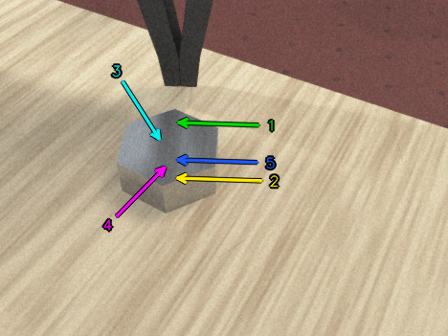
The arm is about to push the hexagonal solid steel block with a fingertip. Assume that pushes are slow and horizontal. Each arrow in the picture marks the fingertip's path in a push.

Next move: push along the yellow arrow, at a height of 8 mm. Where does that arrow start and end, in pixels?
From [261, 180] to [177, 178]

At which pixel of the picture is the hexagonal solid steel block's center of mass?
[170, 158]

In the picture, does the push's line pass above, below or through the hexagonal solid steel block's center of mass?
Below it

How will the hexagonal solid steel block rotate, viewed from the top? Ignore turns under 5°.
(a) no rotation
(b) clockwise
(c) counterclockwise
b
